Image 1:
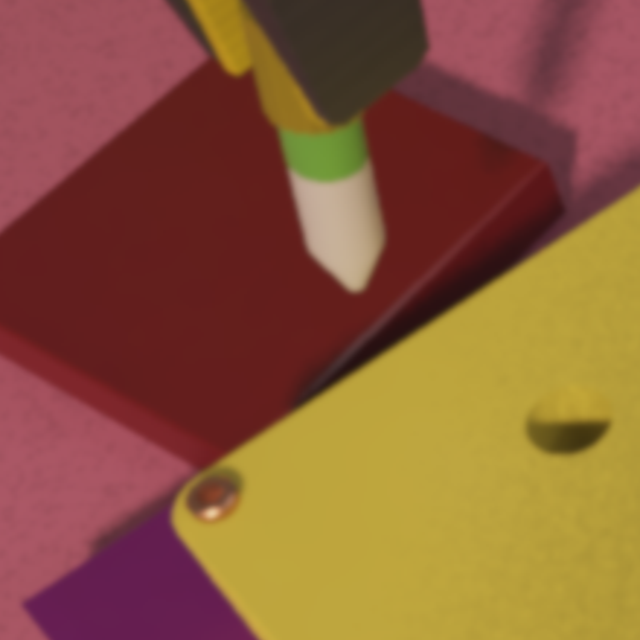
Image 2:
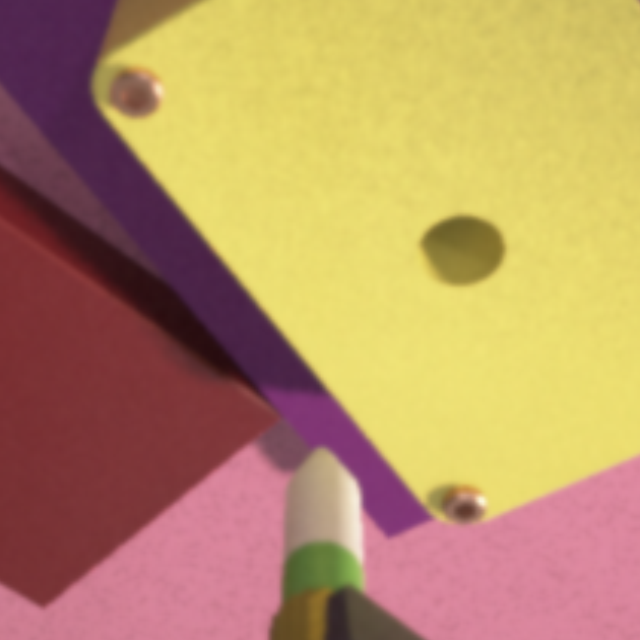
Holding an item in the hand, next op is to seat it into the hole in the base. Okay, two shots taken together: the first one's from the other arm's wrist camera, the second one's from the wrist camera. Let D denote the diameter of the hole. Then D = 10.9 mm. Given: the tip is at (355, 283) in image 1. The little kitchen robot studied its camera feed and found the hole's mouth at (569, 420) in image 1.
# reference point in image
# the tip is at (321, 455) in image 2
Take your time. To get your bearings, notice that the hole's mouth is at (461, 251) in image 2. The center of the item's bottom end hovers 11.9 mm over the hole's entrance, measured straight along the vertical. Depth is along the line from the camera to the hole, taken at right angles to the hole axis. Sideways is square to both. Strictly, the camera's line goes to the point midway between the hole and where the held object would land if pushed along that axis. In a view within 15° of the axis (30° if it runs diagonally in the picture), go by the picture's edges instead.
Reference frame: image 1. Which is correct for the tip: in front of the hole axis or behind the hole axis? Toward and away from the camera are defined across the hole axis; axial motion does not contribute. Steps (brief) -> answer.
Image 1: tip at (355, 283), hole at (569, 420)
Image 2: tip at (321, 455), hole at (461, 251)
Let g be the gap along the axis, d the offset away from image 1's camera, and s the offset to the right in image 1
s ≈ -16.0 mm
In image 1 it looks 24.7 mm out along the axis: 0.65 g + 0.76 d + 0.04 s = 24.7
In image 2 it looks -21.7 mm across the axis (right is positive): -1.0 d - 0.08 s = -21.7
Solving: g = 12.1 mm, d = 23.0 mm
=> Behind
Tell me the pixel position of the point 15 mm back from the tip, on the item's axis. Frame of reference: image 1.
(336, 195)
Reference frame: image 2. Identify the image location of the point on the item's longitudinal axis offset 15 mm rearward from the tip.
(322, 536)
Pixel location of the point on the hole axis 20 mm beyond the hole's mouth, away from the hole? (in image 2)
(483, 362)
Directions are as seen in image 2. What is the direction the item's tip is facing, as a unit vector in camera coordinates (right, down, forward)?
[0.01, -0.29, 0.96]
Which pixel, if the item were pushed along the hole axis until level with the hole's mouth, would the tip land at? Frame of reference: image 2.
(320, 387)
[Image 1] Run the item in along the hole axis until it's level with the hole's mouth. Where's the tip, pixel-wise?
(388, 345)
